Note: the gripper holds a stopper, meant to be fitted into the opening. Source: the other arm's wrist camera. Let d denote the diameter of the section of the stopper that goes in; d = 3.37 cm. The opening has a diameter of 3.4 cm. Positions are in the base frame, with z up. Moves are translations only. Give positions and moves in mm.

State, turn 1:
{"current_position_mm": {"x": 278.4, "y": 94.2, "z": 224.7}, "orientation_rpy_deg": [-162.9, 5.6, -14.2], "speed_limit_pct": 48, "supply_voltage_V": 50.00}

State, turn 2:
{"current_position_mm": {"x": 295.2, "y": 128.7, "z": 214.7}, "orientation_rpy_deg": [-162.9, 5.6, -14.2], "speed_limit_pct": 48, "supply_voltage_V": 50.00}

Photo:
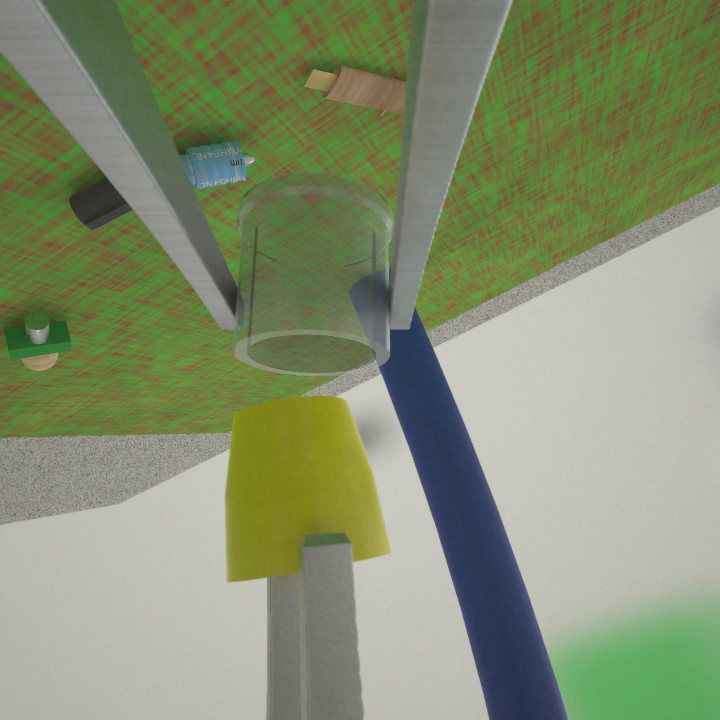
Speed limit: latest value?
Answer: 48%
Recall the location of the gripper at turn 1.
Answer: {"x": 278.4, "y": 94.2, "z": 224.7}
